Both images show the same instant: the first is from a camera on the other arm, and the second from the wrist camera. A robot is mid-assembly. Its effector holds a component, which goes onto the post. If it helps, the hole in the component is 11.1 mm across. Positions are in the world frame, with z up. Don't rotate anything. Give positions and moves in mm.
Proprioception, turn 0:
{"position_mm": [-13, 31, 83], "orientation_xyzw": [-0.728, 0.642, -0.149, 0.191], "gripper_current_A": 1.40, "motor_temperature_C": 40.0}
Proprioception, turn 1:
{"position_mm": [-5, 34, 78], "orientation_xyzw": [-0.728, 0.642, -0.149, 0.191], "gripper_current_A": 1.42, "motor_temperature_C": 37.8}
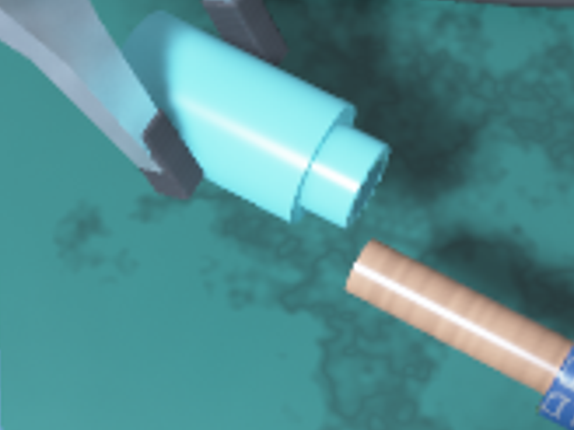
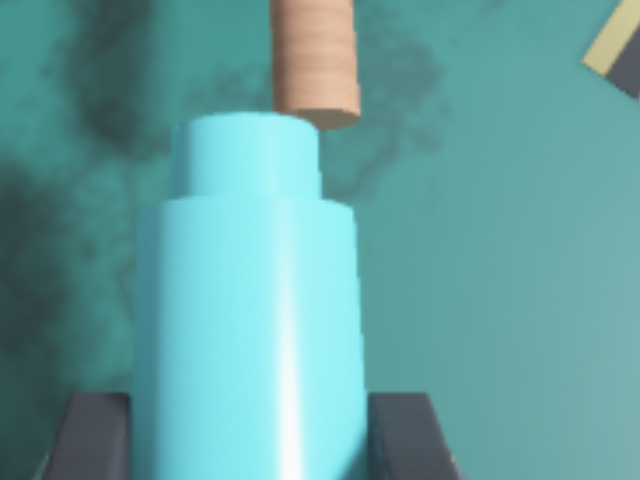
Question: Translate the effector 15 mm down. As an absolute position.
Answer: [-5, 34, 63]
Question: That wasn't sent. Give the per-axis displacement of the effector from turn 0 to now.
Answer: [8, 3, -5]
